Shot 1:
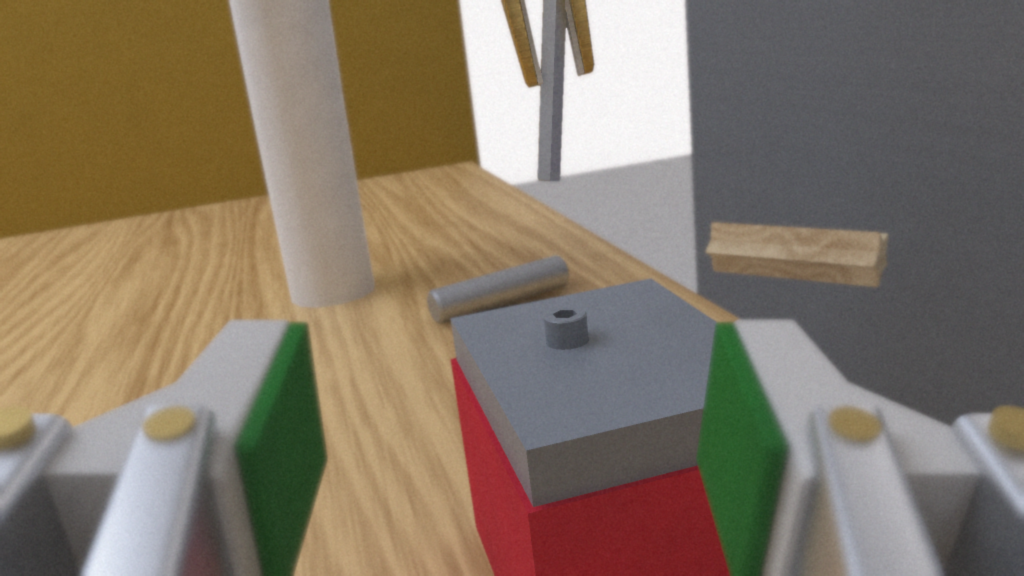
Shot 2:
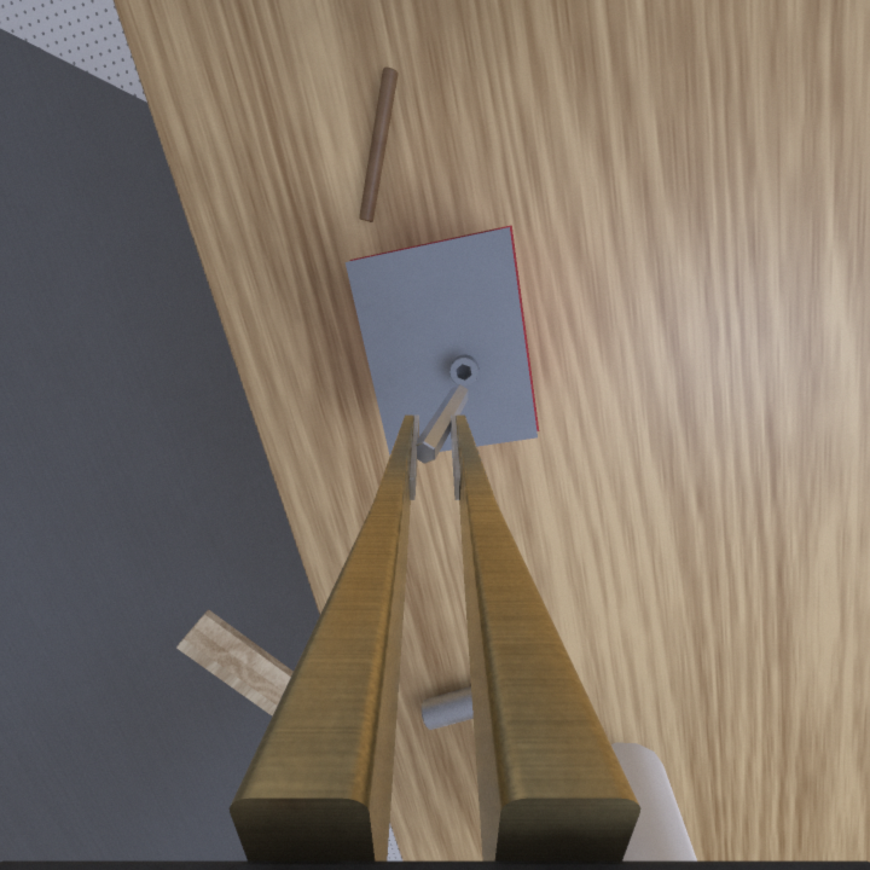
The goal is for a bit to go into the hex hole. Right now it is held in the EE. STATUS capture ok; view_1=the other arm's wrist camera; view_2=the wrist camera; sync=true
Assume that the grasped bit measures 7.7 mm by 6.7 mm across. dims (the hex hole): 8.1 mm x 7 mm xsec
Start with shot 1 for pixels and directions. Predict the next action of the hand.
Tilt the bit's tail end 8° left and 8° toward the camera, pivoting on its tip. Turn it 11° counterclockwise, as seen from its tail end. Move the bit 1 mm right. Then guide it straight in.
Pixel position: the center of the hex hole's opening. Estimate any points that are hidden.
[564, 313]
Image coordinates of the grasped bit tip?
[548, 180]
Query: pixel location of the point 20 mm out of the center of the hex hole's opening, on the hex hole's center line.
[558, 253]
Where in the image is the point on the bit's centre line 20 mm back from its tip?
[550, 112]
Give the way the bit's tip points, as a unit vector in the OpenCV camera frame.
[-0.03, 0.98, 0.19]
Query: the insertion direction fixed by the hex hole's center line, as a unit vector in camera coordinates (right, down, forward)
[0.11, 0.94, 0.32]
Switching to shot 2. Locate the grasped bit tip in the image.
[460, 393]
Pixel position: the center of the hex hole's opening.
[463, 372]
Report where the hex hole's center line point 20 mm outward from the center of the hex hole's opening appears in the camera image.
[461, 380]
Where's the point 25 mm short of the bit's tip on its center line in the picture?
[445, 418]
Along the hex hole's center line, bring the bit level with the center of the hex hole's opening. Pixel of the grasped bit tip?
[465, 372]
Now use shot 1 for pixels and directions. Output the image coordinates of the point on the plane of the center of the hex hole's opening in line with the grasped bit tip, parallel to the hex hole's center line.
[562, 314]
